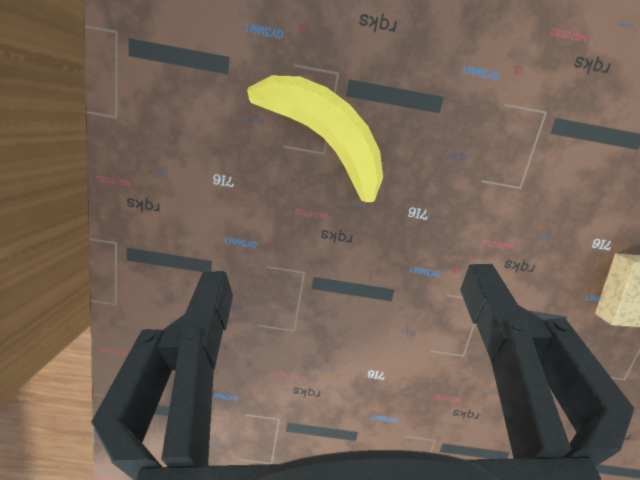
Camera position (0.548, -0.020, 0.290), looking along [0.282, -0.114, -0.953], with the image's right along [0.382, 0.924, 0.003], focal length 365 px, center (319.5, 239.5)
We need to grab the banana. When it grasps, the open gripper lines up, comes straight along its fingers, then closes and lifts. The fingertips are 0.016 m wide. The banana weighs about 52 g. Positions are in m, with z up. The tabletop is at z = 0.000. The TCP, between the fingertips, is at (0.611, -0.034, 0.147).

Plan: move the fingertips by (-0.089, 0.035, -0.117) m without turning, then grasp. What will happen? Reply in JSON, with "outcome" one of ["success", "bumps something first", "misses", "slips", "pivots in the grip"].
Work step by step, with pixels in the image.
Open fingertips: (258, 74) and (411, 70)
Their height above the table: 0.031 m
Way in: clear.
Between the pads: nothing. They close 0.005 m to the side of it.
Answer: {"outcome": "misses"}

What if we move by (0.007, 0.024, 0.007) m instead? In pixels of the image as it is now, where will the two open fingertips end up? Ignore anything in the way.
(286, 284) and (533, 278)

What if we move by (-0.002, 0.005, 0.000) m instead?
(237, 274) and (474, 268)

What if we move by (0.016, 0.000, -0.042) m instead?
(260, 276) and (443, 271)

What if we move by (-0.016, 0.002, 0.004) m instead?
(214, 253) and (462, 246)
